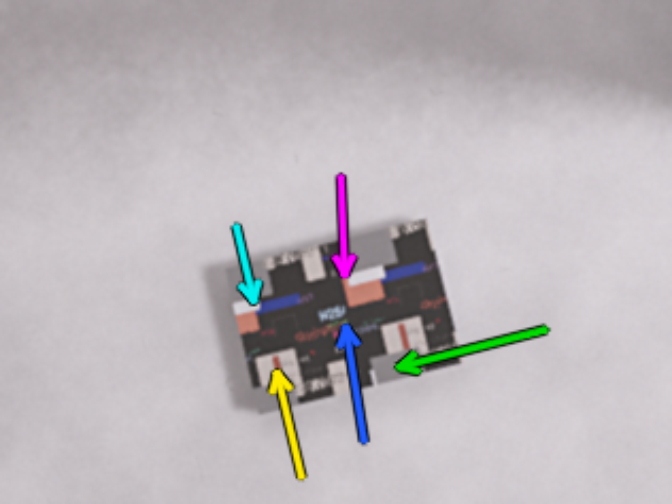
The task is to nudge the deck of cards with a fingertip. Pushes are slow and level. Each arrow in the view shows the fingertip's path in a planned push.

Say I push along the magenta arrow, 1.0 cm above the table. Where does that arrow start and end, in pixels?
From (341, 177) to (344, 274)

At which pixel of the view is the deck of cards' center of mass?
(344, 316)

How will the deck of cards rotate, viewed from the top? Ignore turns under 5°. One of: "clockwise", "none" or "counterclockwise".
none
